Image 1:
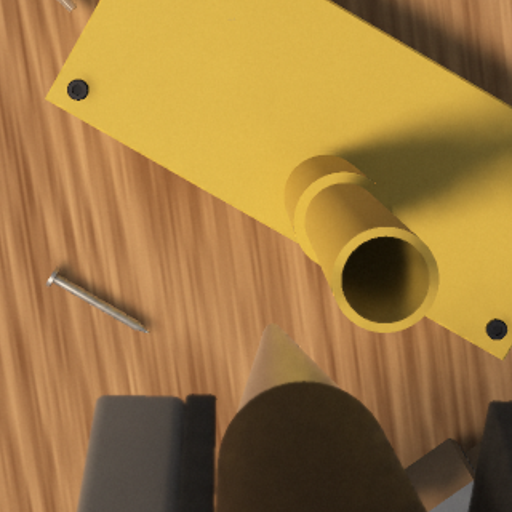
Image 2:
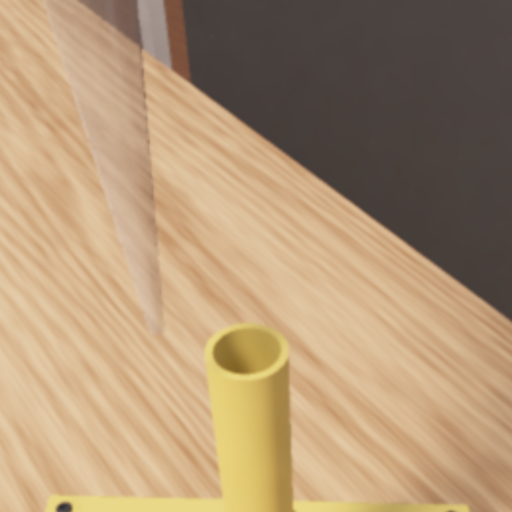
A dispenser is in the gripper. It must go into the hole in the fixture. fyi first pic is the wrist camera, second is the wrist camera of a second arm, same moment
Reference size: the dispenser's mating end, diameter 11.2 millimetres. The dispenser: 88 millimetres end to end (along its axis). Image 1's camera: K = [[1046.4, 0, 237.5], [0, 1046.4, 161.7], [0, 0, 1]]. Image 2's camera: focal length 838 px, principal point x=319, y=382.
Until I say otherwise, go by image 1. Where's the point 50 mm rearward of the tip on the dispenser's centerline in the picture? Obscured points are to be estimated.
x=300, y=453
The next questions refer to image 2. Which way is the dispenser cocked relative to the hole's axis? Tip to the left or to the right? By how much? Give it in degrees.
Right, 1 degree
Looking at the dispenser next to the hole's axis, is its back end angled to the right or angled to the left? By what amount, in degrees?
Left, 1 degree
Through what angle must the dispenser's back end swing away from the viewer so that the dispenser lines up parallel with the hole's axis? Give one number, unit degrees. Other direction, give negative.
-4
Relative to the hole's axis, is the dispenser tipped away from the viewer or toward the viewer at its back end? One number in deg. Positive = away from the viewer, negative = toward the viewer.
4
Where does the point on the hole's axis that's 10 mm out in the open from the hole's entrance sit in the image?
x=243, y=305
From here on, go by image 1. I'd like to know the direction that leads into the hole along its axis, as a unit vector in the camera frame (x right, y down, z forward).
[0.00, -0.09, 1.00]
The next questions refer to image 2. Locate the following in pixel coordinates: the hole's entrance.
x=246, y=350
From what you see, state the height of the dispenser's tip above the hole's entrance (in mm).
14.0 mm
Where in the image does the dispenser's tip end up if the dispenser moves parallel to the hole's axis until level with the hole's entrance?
x=168, y=394
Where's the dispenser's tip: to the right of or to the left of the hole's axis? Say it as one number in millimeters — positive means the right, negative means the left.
-13.7
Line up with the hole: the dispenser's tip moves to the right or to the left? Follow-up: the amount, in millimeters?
Right, 13.7 mm
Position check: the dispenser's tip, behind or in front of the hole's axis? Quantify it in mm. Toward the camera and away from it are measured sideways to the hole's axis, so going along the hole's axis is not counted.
In front, 8.3 mm
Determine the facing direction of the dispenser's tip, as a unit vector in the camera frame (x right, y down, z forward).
[0.03, 0.75, 0.66]
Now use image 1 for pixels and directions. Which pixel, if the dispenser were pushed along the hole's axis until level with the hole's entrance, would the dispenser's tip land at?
x=268, y=306
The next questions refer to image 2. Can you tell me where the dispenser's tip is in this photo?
x=157, y=330
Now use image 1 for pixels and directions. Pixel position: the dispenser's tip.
x=272, y=332
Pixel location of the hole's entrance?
x=385, y=280
